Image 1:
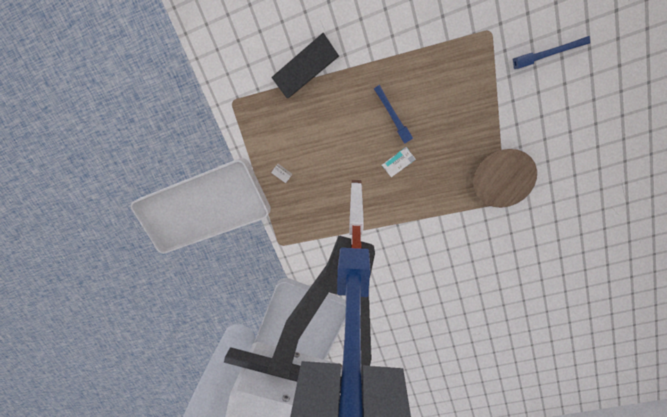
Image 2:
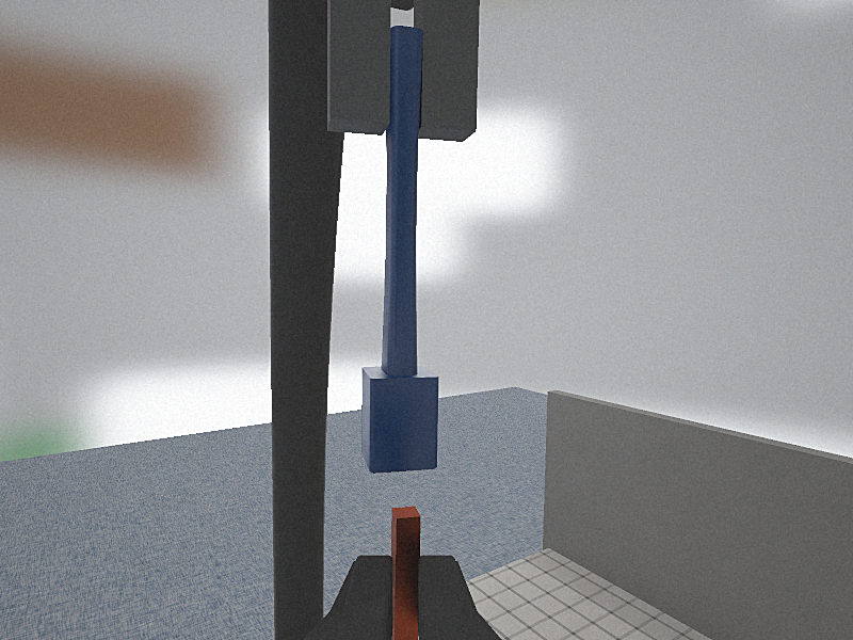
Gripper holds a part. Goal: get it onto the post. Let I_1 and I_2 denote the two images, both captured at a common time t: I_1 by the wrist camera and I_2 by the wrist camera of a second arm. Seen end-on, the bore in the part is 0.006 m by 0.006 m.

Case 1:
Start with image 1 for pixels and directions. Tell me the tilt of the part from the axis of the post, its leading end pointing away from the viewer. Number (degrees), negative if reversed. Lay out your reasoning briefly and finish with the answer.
If it were straight, the part would be seen about 29° from end-on
It's seen about 30° from end-on
Its back end leans 30 - 29 = 1° away from the viewer, so its leading end points toward the viewer
Final answer: -1
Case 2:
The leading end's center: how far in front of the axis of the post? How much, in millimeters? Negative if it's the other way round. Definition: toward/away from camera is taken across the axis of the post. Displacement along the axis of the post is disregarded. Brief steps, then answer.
Image 1: leading end at (353, 260), post at (356, 256)
Image 2: leading end at (397, 460), post at (406, 512)
Let g be the gap along the axis, d the offset away from image 1's camera, and s the offset to the right in image 1
s ≈ -1.3 mm
In image 1 it looks 2.2 mm out along the axis: 0.48 g + 0.88 d + 0.01 s = 2.2
In image 2 it looks 11.3 mm out along the axis: 0.91 g - 0.4 d + 0.1 s = 11.3
Solving: g = 11.0 mm, d = -3.5 mm
Final answer: 3.5
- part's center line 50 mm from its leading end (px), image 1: (352, 325)
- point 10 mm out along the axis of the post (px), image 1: (356, 265)
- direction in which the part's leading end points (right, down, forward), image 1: [0.07, -0.35, 0.93]
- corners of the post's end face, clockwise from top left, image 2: (391, 508), (415, 506), (420, 516), (396, 518)
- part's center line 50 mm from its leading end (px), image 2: (400, 241)
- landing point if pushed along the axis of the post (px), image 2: (396, 506)
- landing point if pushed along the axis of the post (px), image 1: (354, 251)
